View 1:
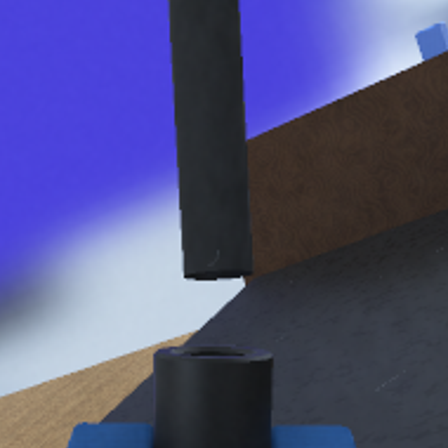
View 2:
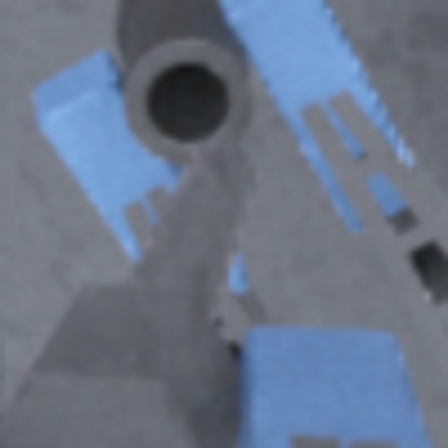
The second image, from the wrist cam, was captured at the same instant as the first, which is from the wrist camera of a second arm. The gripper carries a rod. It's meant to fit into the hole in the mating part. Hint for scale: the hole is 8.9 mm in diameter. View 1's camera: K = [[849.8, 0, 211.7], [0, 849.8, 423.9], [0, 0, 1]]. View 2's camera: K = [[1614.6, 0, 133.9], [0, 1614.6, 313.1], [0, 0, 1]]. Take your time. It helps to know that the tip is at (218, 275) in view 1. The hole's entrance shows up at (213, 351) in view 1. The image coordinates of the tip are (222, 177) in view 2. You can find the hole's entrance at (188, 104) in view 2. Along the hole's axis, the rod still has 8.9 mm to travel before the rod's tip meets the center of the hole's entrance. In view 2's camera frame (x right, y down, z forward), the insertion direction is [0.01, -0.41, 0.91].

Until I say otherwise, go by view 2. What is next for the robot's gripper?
Swing the rod's back end 7.3 deg right and 6.8 deg to the far side, pivoting on its tip. Shift the rod 2.8 mm left and 5.2 mm to the near side. Then guide it straight in.
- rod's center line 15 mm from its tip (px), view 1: (210, 134)
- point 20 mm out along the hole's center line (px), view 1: (216, 172)
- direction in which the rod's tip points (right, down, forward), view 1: [0.06, 1.00, 0.04]
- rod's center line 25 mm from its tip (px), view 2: (194, 243)
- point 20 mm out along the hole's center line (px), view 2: (192, 167)
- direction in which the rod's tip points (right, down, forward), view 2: [0.15, -0.31, 0.94]
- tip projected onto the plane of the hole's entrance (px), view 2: (218, 149)
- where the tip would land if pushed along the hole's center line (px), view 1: (217, 357)

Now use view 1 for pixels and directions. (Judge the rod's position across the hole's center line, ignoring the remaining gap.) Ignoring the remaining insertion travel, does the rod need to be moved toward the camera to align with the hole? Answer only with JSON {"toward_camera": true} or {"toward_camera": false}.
{"toward_camera": false}

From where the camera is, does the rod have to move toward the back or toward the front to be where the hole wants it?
back
